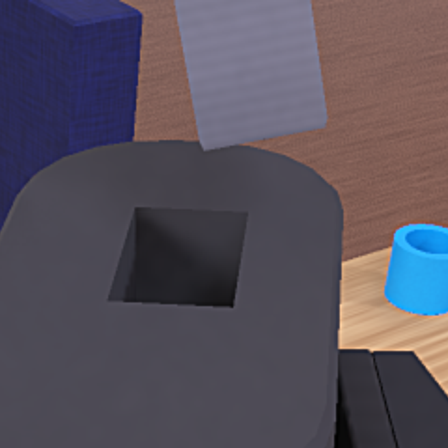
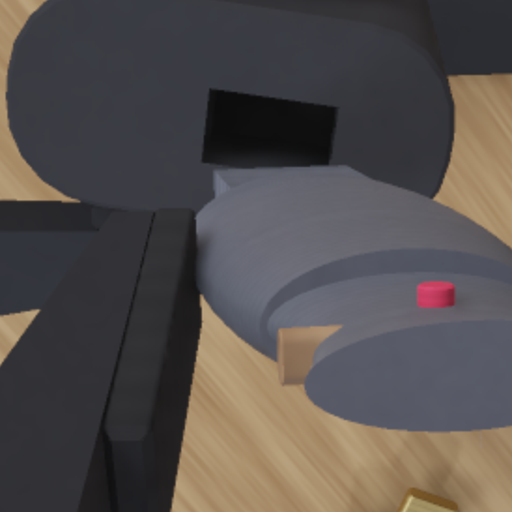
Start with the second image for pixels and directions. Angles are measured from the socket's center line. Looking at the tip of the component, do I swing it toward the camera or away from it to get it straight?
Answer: Toward

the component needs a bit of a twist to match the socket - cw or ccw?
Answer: cw

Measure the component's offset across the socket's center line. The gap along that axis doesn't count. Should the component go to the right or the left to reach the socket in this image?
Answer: The left

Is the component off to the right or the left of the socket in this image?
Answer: The right

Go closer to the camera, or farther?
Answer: Closer.

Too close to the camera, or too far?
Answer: Too far.

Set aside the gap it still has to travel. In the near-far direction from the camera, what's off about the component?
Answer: It's too far from the camera.

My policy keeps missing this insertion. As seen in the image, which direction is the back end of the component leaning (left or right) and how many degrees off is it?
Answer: Right, 8 degrees

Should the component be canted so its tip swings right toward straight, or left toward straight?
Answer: Right
